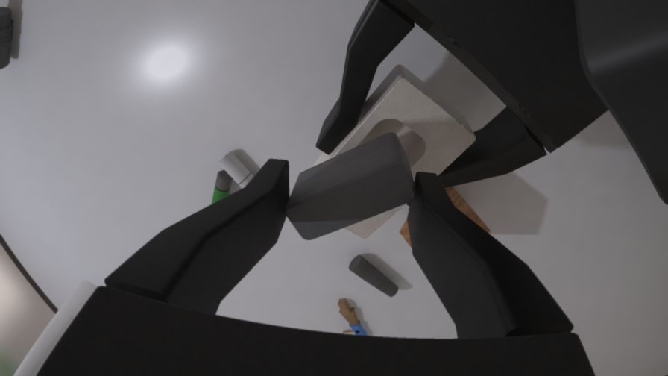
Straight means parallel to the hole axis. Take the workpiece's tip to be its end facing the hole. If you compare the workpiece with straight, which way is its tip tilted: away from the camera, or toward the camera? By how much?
Away from the camera, 9 degrees

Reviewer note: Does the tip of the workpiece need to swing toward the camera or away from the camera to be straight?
The tip needs to swing 9° toward the camera.

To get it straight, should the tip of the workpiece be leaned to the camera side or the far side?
Lean it 9° to the camera side.

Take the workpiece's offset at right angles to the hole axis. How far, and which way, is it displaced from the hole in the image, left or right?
6.7 mm left

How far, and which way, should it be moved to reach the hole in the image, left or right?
6.7 mm right

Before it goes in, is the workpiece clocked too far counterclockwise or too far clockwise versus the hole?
clockwise

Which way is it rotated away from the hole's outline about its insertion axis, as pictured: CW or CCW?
CW

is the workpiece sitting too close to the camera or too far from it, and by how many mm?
too close to the camera, 5.2 mm

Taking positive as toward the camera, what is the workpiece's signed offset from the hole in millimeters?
+5.2 mm

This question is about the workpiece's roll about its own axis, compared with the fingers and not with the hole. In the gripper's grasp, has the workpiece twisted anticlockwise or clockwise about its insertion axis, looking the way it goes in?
Anticlockwise

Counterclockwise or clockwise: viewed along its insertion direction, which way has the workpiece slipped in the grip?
It has slipped counterclockwise in the grip.

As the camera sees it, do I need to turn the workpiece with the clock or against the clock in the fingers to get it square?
with
